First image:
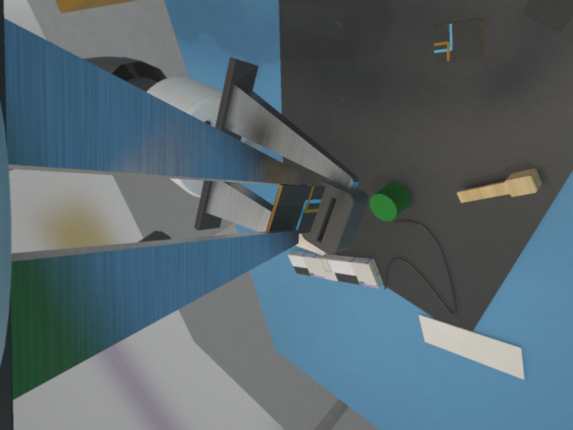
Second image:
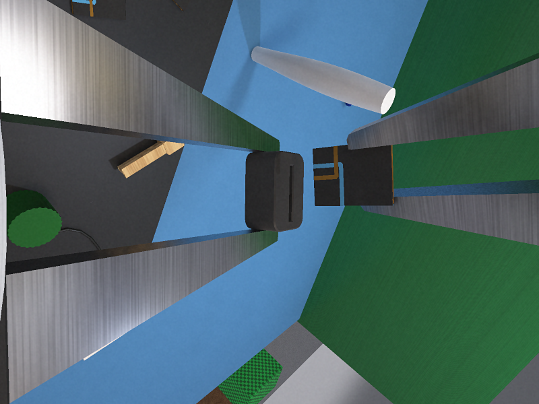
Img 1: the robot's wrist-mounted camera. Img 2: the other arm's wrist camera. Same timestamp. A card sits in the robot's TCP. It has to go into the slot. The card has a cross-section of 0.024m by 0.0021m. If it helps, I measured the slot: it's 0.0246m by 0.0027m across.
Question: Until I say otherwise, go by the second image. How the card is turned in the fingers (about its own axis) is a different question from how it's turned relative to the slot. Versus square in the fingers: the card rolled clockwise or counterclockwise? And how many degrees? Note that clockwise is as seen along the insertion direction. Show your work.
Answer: Across its leading end, its midline runs from (313, 148) to (315, 205)
Square in the fingers, that would run from (308, 150) to (320, 202)
So it's rolled about 22° clockwise
Final answer: Clockwise, 22°
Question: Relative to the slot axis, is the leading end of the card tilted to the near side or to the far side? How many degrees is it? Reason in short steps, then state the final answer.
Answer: Leading end at (314, 177)
30 mm back along its center line: (386, 173)
If it were straight, that would be at (387, 177)
The difference has a component of 0.2 px to the near side
At about 0.78 px/mm, that's 0.2 / 0.78 = 0.3 mm
Its tail end leans asin(0.3 / 30) = 1° that way, so its leading end points to the far side
Final answer: Far side, 1°
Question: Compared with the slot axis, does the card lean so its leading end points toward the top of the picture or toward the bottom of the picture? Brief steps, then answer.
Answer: Leading end at (314, 177)
30 mm back along its center line: (386, 173)
If it were straight, that would be at (387, 177)
The difference has a component of 4.2 px toward the top of the picture
At about 2.71 px/mm, that's 4.2 / 2.71 = 1.5 mm
Its tail end leans asin(1.5 / 30) = 3° that way, so its leading end points toward the bottom of the picture
Final answer: Down
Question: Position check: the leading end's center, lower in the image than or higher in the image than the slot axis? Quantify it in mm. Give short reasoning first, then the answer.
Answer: Leading end at (314, 177), slot at (291, 193)
Gap along the axis ≈ 11.7 mm
Pushed straight in, it lands at (290, 177)
Its miss has a component of 15.9 px toward the top of the picture
Scale that way ≈ 2.25 px/mm
Offset = 15.9 / 2.25 = 7.1 mm
Final answer: Higher, 7.1 mm
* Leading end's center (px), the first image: (316, 209)
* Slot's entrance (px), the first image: (326, 219)
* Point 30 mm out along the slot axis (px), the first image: (289, 227)
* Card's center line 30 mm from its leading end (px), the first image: (276, 211)
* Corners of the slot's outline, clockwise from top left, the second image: (290, 165), (293, 165), (292, 220), (289, 220)
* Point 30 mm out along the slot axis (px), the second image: (356, 195)
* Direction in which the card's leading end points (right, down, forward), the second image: [-0.81, 0.01, 0.58]
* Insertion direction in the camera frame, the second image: [-0.82, -0.04, 0.57]
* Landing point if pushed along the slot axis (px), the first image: (329, 206)
